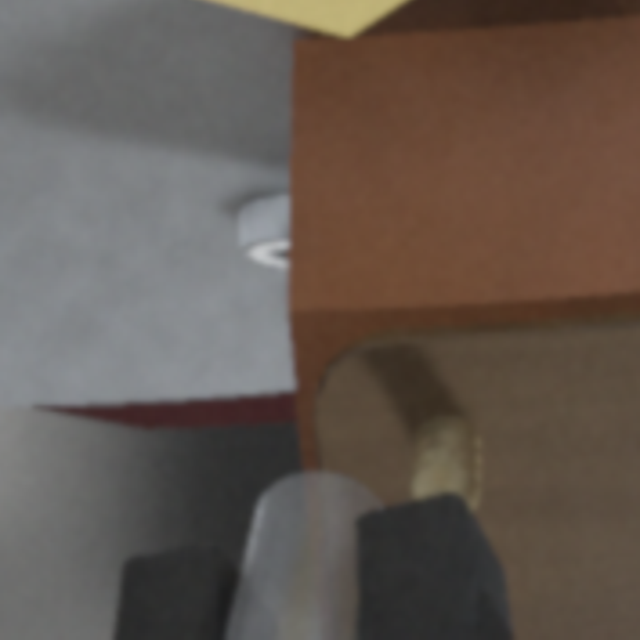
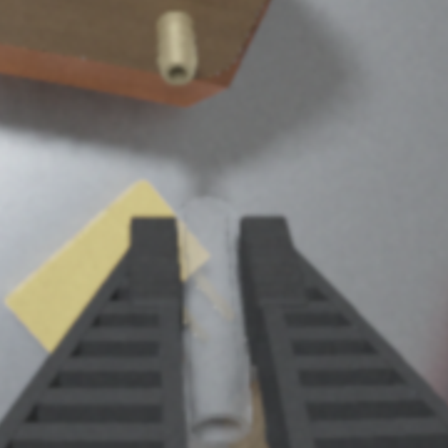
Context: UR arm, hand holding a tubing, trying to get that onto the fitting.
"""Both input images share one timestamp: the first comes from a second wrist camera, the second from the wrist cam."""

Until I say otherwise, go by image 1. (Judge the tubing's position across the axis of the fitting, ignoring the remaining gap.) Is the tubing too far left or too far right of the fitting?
left
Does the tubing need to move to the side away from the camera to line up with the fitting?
Yes
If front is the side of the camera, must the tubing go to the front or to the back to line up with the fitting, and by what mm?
To the back, 11 mm.
